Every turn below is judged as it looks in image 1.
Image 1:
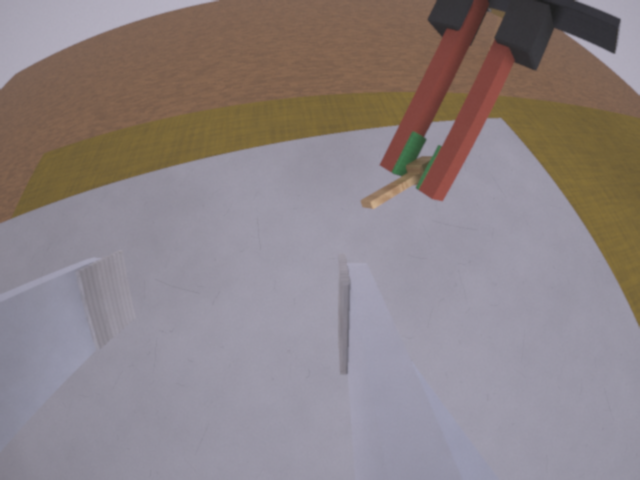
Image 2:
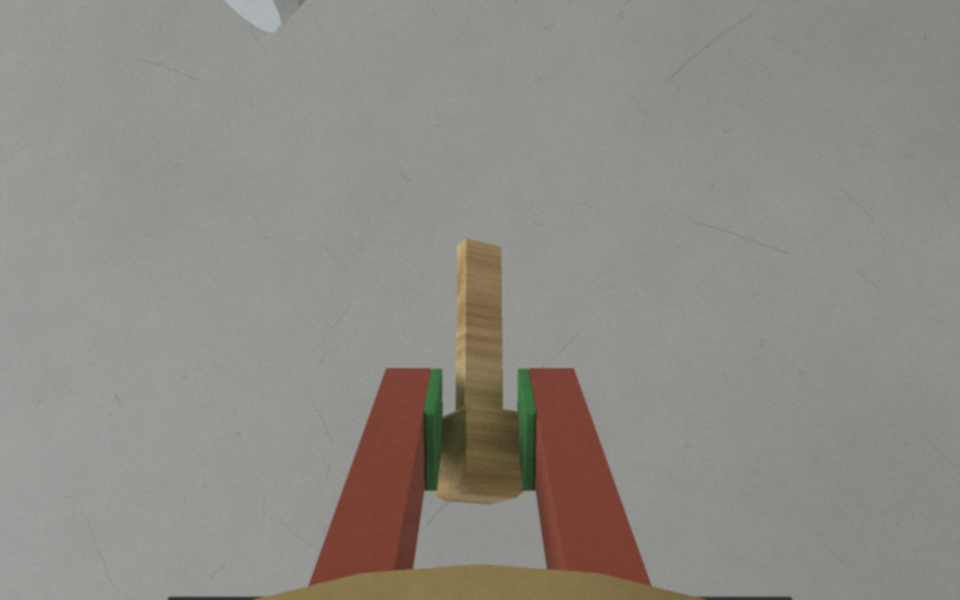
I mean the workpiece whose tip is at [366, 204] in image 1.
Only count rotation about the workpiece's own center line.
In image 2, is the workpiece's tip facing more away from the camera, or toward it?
away
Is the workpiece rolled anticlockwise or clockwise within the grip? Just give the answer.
anticlockwise
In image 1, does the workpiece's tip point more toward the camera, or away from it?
toward
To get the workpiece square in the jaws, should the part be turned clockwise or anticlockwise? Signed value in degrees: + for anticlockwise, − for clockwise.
-29
